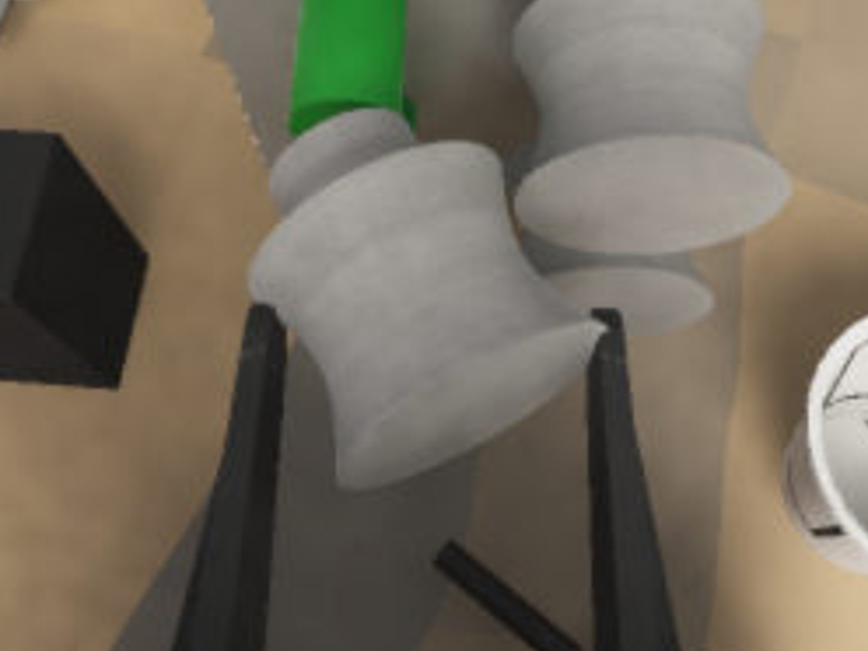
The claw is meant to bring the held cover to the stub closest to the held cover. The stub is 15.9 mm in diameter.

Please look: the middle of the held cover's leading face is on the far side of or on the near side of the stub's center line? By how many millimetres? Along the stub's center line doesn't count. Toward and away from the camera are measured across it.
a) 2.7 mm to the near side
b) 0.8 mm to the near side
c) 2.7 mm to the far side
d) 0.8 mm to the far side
a
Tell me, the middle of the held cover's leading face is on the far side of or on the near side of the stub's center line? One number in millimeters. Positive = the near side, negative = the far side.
2.7
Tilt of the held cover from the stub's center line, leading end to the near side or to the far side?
far side
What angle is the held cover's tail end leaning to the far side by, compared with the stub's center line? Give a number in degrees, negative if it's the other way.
-6.3
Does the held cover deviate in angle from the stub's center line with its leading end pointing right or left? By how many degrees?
left, 28.4°
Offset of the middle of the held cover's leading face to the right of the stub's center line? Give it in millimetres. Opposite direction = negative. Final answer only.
-0.5
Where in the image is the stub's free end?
(344, 129)
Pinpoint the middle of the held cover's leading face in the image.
(338, 158)
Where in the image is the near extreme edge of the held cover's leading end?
(338, 113)
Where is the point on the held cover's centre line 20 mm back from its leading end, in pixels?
(405, 279)
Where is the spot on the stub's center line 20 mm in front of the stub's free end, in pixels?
(334, 261)
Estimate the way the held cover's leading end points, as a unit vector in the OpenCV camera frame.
[-0.46, -0.77, 0.43]
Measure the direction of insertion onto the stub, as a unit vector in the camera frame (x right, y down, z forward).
[0.02, -0.89, 0.45]
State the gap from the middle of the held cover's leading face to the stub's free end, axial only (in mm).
6.1 mm
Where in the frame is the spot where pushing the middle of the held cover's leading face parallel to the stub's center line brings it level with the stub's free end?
(341, 119)
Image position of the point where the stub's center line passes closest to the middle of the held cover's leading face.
(341, 167)
